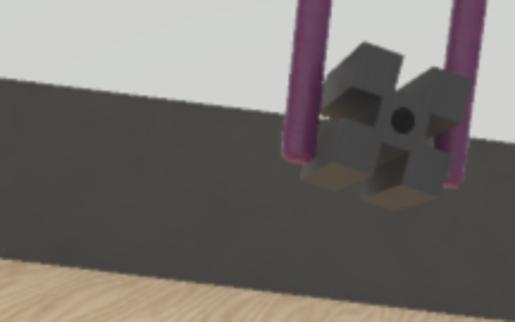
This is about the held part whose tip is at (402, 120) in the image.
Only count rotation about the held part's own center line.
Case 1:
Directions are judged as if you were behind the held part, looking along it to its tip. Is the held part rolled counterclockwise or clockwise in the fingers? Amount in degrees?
9° counterclockwise
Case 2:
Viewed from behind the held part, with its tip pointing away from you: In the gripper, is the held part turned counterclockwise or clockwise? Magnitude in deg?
9° counterclockwise
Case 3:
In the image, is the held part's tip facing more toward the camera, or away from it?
Toward
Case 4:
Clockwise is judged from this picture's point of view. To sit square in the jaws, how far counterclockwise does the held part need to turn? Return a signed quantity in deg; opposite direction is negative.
9
